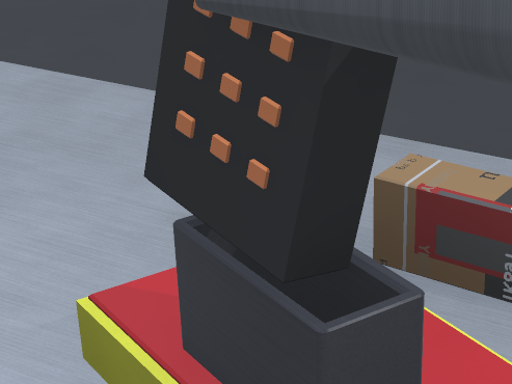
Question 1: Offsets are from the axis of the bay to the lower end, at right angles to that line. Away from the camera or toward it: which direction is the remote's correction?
Toward the camera.
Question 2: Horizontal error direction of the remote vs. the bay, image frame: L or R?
L
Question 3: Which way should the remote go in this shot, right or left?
It should go right.
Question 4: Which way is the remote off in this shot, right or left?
It's off to the left.
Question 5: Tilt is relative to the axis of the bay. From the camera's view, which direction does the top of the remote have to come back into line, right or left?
Left
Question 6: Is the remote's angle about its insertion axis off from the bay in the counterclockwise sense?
Yes.
